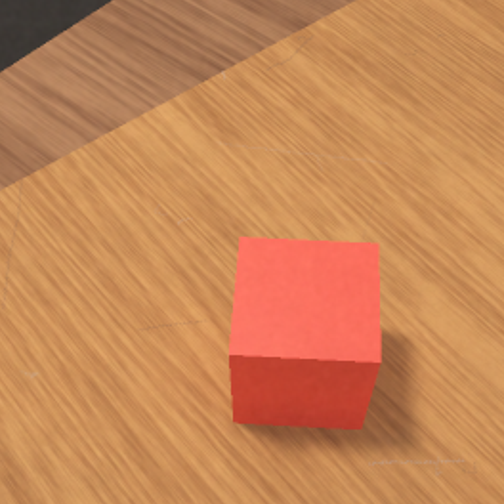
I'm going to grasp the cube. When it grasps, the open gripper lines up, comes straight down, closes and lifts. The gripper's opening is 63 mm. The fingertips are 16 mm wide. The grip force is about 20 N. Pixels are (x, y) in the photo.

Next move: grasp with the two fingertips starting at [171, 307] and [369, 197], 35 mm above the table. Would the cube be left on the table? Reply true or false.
true
